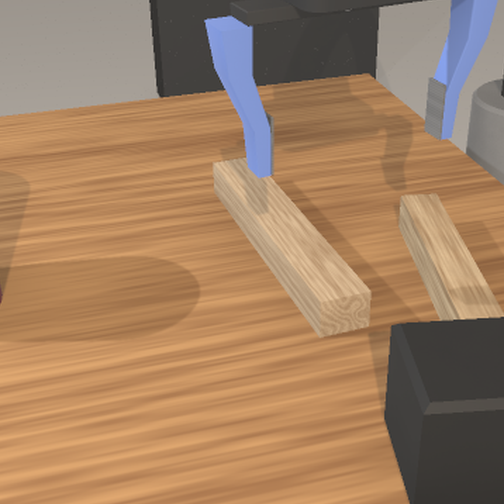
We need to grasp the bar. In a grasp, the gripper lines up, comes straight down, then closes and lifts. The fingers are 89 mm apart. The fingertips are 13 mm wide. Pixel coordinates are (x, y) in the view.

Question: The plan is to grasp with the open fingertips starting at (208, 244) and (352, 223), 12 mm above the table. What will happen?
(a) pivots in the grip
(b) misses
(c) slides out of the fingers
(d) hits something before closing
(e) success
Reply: e
